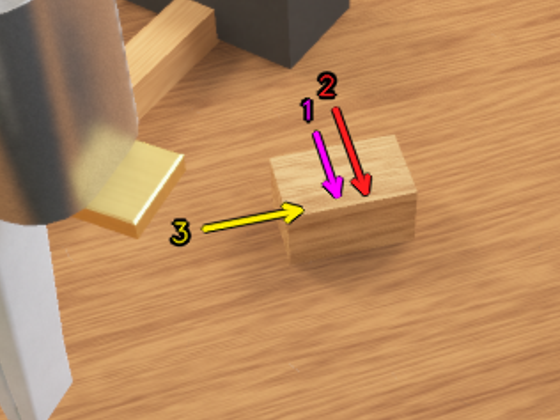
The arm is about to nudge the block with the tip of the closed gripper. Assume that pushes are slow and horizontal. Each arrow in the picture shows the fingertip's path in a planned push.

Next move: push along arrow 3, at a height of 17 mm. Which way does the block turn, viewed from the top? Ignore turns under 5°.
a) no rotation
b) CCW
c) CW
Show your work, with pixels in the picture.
The push goes from (204, 228) to (299, 210).
In the picture, it goes mostly right.
The center of mass is at (342, 199).
The push's line passes through the center of mass.
Pushing right, through the center of mass, slides it with almost no turn.
Answer: a
